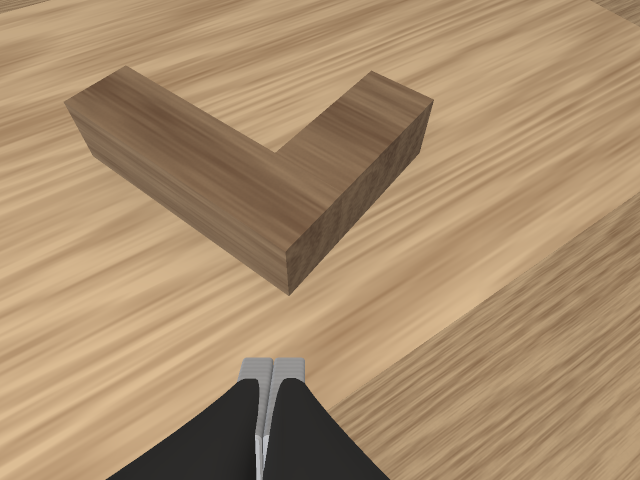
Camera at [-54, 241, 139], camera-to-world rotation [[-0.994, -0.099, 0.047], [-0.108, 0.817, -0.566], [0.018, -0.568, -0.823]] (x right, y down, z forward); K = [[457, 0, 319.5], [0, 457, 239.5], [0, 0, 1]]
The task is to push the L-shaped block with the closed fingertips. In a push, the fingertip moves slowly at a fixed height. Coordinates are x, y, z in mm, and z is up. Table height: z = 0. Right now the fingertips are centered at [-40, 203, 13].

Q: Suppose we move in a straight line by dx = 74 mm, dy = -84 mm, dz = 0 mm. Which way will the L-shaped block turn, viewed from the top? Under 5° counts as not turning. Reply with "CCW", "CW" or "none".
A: CW

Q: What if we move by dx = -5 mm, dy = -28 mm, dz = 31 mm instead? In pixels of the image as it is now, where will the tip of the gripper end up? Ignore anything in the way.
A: [304, 234]

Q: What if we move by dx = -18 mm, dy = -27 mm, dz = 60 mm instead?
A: [368, 162]
